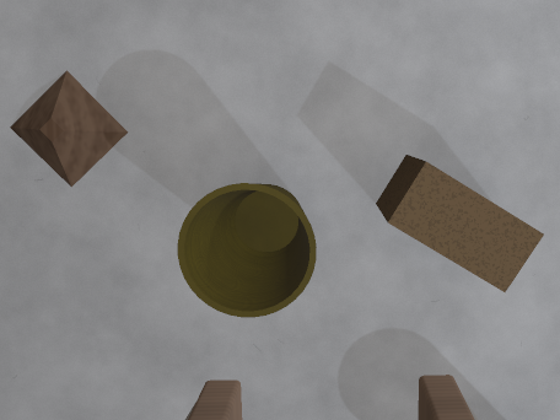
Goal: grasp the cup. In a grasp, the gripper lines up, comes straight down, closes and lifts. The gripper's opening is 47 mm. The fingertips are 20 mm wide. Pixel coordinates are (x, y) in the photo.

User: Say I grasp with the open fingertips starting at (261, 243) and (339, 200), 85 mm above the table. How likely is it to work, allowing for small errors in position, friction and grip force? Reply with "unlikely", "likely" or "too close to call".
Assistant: too close to call
